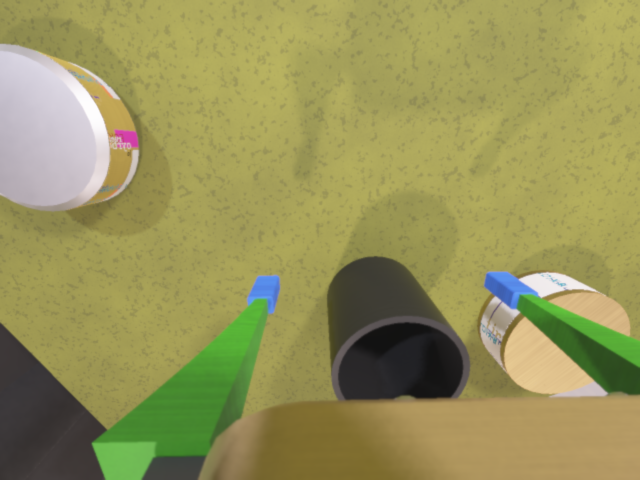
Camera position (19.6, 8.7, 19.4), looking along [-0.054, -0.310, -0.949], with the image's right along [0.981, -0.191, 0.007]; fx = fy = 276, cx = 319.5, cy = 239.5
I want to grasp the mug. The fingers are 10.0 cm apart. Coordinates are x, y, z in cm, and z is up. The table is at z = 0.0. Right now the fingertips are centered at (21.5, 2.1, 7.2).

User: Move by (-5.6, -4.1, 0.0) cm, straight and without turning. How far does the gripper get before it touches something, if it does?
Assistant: About 2.7 cm
